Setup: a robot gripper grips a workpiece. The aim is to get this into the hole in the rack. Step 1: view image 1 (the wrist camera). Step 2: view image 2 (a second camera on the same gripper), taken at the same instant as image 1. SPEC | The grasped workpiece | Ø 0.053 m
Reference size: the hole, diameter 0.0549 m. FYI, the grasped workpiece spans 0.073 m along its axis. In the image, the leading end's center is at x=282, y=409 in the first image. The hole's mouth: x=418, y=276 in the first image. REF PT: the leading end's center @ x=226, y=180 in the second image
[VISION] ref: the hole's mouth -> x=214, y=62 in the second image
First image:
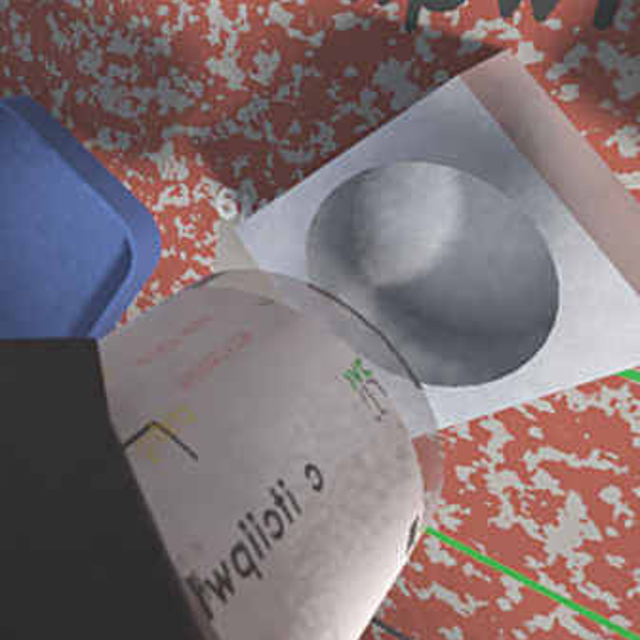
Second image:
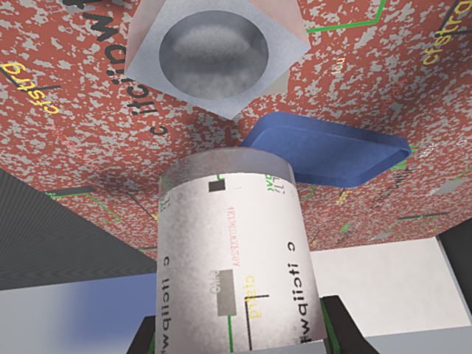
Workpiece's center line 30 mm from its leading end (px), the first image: x=186, y=502
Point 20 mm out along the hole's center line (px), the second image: x=217, y=92
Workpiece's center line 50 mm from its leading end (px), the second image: x=239, y=316
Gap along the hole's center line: 66.8 mm
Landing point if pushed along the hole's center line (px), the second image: x=215, y=62
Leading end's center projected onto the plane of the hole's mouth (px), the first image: x=417, y=278
